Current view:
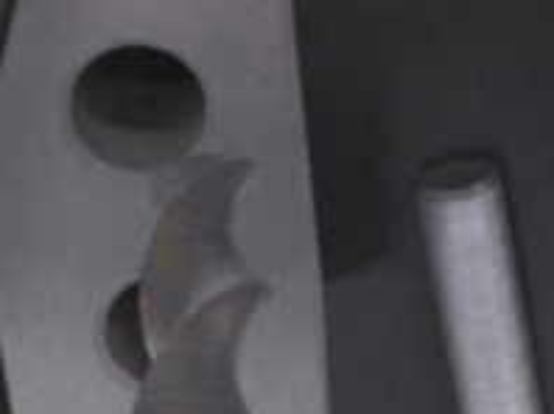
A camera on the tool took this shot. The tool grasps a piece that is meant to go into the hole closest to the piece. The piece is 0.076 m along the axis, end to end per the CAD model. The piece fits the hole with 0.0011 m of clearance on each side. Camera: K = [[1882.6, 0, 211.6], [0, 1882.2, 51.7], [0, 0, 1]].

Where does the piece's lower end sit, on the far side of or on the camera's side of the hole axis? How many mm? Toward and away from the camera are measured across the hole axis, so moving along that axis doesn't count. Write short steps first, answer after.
Leading end at [207, 178], hole at [137, 113]
Gap along the axis ≈ 8.1 mm
Pushed straight in, it lands at [210, 127]
Its miss has a component of 6.8 px away from the camera
Scale that way ≈ 12.91 px/mm
Offset = 6.8 / 12.91 = 0.5 mm
Answer: Far side, 0.5 mm
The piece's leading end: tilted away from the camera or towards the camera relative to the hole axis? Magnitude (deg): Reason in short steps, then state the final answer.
If it were straight, the piece would be seen about 26° from end-on
It's seen about 21° from end-on
Its tail end leans 26 - 21 = 5° towards the camera, so its leading end points away from the camera
Answer: Away, 5 deg
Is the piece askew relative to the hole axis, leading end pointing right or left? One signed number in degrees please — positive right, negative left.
-1
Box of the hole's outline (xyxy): [67, 48, 207, 175]
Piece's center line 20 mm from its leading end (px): [206, 305]
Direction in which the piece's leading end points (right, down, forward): [0.00, -0.30, 0.95]
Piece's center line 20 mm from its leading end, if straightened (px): [197, 331]
